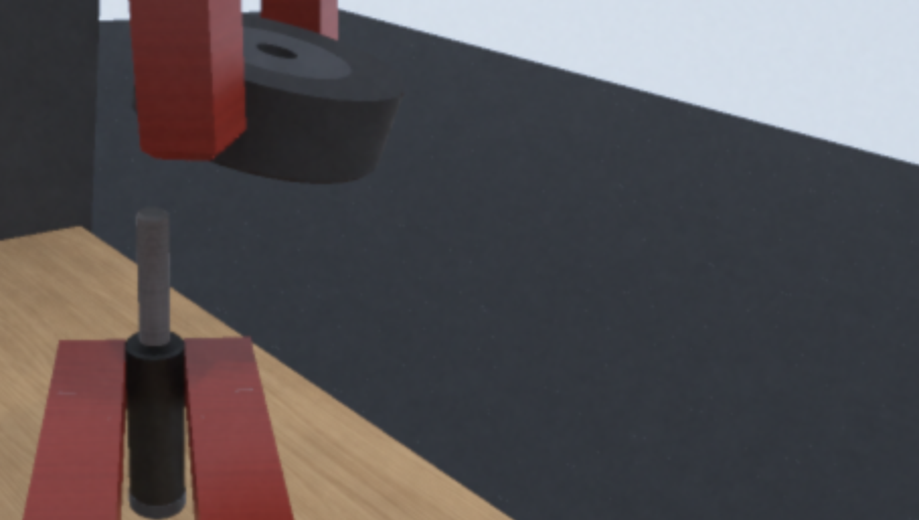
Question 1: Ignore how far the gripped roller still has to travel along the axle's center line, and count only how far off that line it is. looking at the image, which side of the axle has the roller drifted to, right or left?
right
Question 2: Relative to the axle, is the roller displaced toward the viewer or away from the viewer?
Away from the viewer
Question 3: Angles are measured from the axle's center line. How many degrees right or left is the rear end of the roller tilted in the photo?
13° right.
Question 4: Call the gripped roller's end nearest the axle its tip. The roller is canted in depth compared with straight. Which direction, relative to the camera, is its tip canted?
Away from the camera
